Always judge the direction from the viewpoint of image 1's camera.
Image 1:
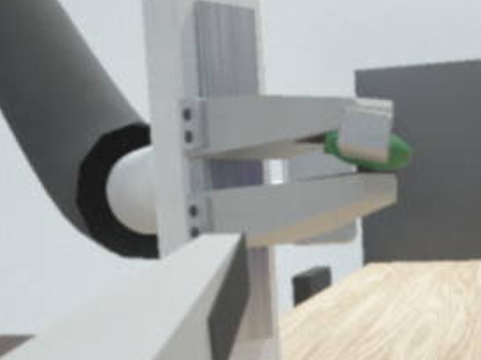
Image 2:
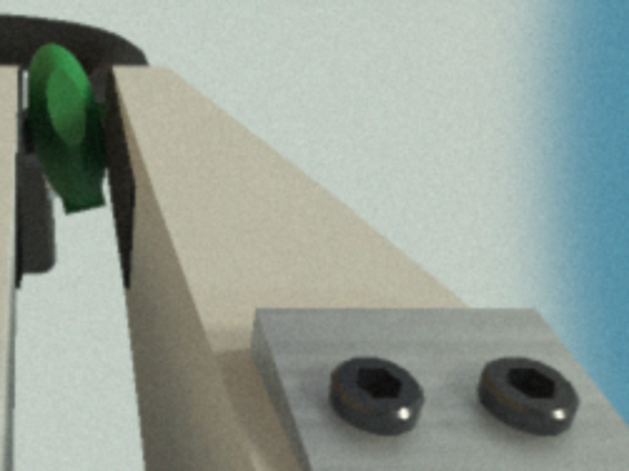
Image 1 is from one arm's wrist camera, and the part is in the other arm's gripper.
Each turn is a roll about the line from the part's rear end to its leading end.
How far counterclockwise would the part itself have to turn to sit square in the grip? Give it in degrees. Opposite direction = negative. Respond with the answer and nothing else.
+13
